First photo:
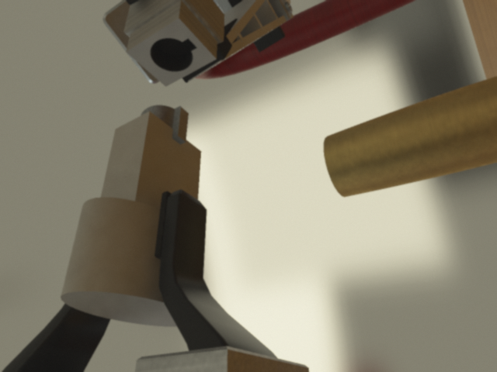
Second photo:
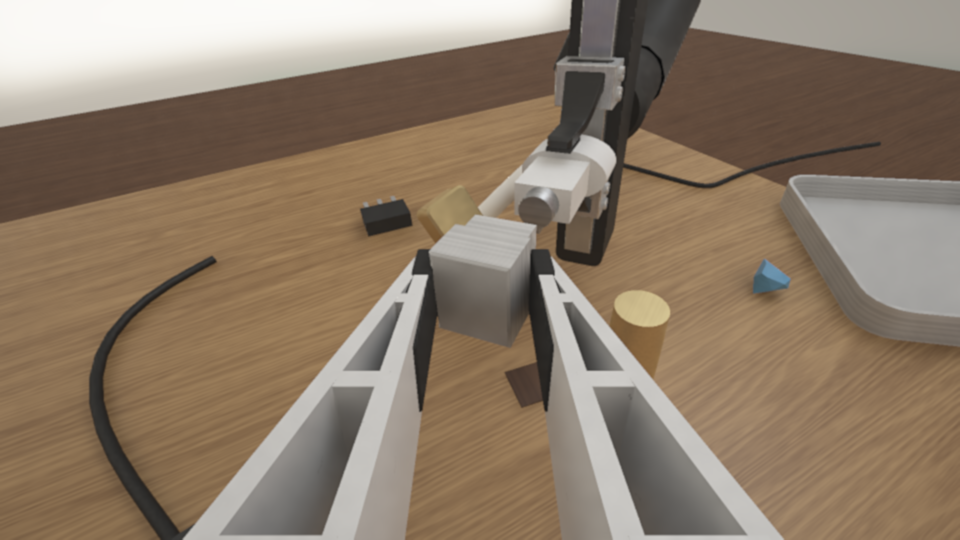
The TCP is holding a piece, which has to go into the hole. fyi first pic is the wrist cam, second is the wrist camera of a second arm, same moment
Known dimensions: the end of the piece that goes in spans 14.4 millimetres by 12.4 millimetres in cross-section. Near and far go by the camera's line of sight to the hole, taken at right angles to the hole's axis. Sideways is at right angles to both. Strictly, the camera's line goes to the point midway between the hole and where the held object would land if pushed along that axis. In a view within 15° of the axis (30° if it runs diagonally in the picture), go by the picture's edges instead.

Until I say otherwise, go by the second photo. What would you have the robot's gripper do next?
It's lined up and straight, so slide it straight in.
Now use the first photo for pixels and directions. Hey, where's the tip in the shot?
[163, 119]
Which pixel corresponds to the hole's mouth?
[171, 55]
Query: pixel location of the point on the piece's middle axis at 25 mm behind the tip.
[152, 195]
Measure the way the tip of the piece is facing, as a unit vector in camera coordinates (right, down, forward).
[-0.01, -0.85, 0.52]
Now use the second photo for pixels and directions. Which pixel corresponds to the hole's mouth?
[505, 253]
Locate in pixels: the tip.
[534, 212]
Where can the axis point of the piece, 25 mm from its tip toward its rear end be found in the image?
[556, 183]
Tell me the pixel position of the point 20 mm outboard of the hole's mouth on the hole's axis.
[528, 221]
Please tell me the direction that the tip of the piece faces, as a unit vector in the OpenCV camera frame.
[-0.41, 0.54, -0.74]
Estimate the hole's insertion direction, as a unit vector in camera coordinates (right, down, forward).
[-0.41, 0.54, -0.74]
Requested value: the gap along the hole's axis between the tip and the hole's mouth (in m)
0.0265
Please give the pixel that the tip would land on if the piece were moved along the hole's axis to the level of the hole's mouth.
[505, 253]
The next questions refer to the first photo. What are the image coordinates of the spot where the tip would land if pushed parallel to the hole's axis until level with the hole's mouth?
[171, 55]
